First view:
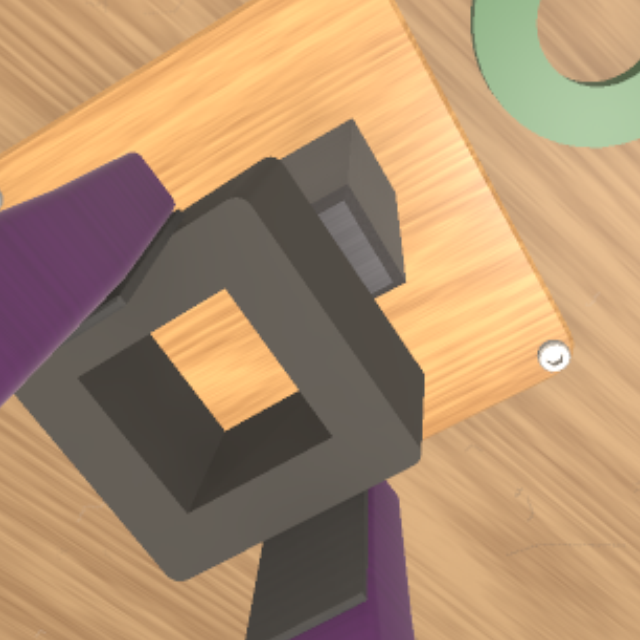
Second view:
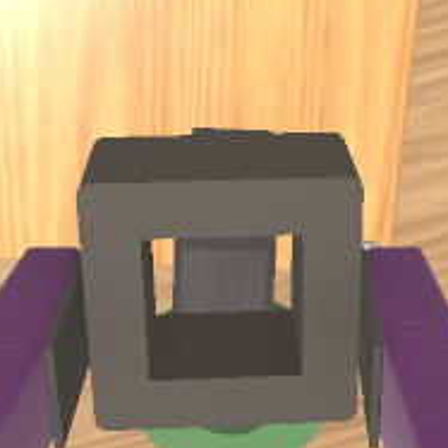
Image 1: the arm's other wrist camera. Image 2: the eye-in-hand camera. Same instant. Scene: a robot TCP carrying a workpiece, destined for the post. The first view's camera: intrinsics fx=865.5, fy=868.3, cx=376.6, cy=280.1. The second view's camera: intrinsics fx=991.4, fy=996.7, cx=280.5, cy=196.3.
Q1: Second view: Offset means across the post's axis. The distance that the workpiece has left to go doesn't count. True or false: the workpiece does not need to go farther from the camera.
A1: False
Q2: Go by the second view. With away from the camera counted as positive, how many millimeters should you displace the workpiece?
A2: 12.6 mm
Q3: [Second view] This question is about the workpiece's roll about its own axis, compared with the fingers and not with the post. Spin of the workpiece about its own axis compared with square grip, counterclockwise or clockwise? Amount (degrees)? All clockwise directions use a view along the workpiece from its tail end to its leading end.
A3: 0 degrees
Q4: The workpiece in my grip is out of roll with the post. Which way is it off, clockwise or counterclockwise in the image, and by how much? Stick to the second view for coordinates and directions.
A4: Counterclockwise, by 3°.
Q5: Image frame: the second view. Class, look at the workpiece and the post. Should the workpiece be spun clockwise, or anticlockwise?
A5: clockwise
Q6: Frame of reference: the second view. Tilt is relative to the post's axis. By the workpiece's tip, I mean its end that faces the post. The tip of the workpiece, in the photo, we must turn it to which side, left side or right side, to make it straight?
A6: right
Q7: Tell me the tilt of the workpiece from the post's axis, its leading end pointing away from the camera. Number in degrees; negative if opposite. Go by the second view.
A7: +4
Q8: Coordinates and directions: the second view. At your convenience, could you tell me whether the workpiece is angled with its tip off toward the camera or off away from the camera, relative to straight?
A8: Away
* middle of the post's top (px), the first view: (326, 265)
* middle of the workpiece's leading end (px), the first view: (241, 337)
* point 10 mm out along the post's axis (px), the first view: (322, 291)
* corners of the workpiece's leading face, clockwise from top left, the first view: (53, 293), (275, 150), (430, 380), (213, 495)
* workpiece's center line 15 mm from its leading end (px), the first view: (214, 390)
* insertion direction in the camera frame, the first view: [-0.01, -0.36, 0.93]
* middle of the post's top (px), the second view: (223, 287)
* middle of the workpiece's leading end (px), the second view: (222, 249)
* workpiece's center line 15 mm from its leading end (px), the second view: (223, 295)
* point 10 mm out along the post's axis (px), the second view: (221, 320)
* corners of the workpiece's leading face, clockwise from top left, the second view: (91, 136), (345, 130), (340, 351), (108, 360)
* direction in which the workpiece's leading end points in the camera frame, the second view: [-0.07, -0.37, 0.93]
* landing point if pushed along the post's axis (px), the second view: (224, 219)
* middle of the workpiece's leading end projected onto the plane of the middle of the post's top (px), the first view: (251, 306)
